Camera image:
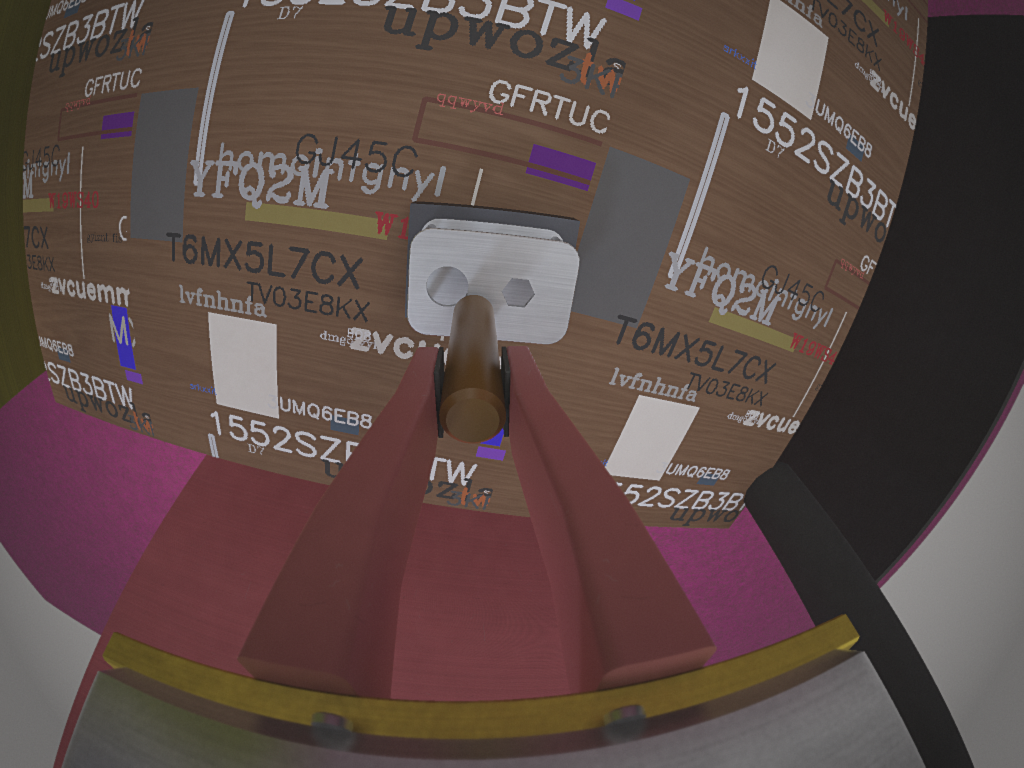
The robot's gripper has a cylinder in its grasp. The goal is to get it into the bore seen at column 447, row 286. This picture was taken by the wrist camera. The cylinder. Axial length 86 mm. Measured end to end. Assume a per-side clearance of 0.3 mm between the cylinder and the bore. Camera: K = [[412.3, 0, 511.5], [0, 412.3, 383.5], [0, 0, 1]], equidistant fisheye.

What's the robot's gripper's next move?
Shift the cylinder 0.0133 m left and 0.0105 m to the near side. Then push it straight in.

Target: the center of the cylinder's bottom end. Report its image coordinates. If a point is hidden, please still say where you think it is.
x=473, y=312

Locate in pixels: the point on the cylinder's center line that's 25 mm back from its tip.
x=473, y=333

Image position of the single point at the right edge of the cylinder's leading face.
x=489, y=314

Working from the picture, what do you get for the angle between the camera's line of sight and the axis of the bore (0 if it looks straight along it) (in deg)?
17°

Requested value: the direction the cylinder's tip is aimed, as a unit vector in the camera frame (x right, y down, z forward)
[-0.08, -0.49, 0.87]

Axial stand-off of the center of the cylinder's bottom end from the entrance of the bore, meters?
0.0016 m

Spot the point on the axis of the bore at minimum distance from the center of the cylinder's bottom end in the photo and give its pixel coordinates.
x=447, y=287

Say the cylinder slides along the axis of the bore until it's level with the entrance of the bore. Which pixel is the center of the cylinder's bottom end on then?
x=473, y=311
